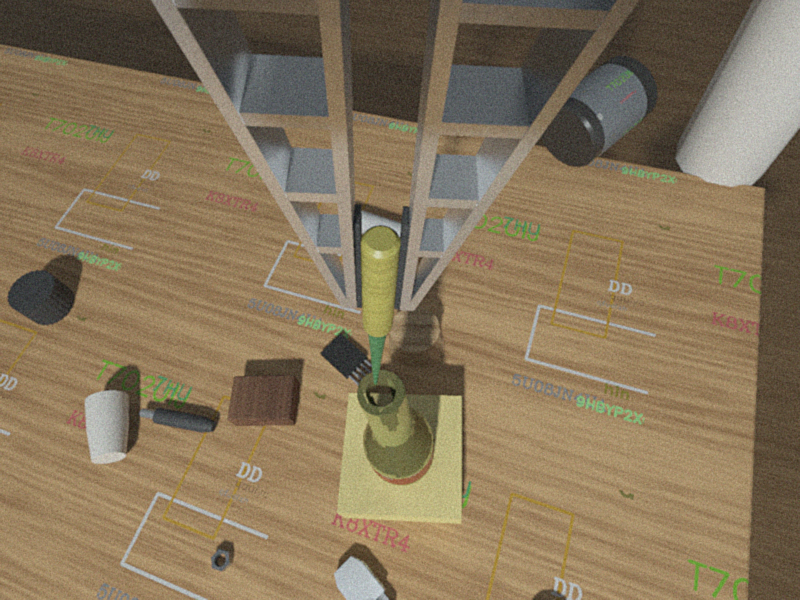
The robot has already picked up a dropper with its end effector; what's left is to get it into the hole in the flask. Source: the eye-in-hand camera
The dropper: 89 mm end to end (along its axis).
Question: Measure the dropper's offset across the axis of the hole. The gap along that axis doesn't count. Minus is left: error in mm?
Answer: -0.7 mm
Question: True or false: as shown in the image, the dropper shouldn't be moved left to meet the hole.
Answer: True
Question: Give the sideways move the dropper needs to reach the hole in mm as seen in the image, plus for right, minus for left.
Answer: +0.7 mm
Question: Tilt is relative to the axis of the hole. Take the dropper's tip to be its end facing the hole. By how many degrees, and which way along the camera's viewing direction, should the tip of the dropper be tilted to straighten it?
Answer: 3° toward the camera
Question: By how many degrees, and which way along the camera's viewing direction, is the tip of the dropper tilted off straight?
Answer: 3° away from the camera
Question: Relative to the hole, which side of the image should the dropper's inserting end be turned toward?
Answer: Right
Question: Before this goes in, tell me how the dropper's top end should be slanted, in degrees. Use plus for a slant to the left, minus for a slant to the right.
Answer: +7°
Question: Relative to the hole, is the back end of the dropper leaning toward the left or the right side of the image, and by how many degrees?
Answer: Toward the right side, 7 degrees
